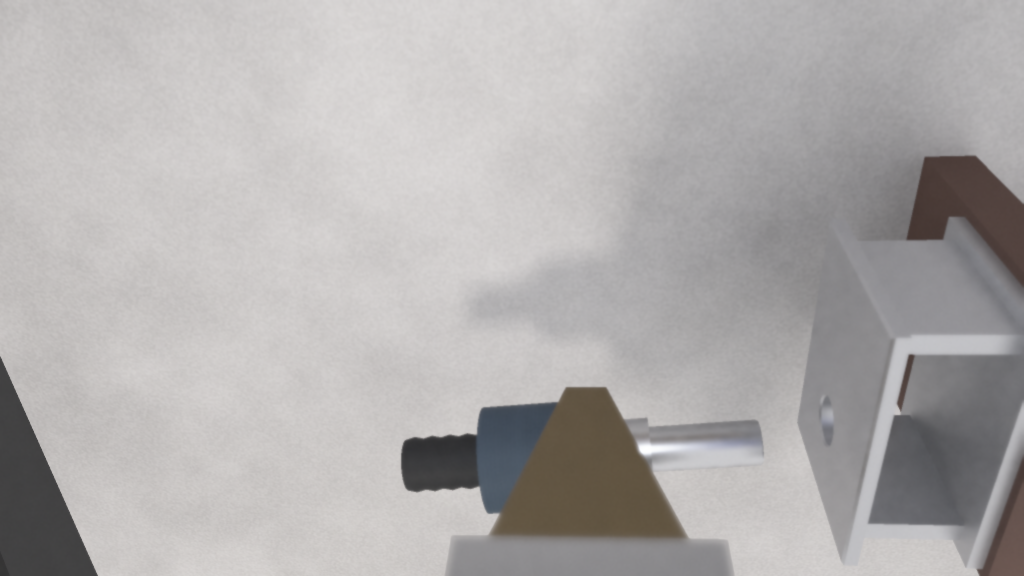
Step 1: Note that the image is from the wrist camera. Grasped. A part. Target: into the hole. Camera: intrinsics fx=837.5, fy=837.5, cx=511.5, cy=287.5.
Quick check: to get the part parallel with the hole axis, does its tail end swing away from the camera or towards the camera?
Towards
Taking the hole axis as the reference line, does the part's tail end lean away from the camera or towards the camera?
Away
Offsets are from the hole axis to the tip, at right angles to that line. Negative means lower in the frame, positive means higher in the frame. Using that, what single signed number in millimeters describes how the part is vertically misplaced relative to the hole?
-3.5 mm
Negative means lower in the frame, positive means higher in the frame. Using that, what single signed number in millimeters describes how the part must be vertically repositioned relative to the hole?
+3.5 mm
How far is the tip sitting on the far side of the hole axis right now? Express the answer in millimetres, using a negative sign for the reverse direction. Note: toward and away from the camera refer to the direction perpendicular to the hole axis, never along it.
+4.3
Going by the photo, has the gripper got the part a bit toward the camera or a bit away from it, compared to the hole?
A bit away from the camera, 4.3 mm.
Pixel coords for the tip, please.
[759, 442]
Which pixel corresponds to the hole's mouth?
[826, 420]
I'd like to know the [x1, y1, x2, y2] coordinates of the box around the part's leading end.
[755, 419, 764, 465]
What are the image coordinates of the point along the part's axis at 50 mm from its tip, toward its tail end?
[456, 461]
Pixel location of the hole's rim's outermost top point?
[824, 395]
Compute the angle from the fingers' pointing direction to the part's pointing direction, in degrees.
90°
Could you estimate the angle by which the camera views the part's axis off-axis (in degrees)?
82°
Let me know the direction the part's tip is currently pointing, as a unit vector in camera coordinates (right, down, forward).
[0.99, -0.09, -0.13]
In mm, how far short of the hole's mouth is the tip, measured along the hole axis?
9.4 mm
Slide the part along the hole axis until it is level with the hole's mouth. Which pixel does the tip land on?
[819, 443]
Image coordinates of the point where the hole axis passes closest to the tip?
[764, 419]
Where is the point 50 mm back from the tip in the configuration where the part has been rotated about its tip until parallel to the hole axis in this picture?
[453, 438]
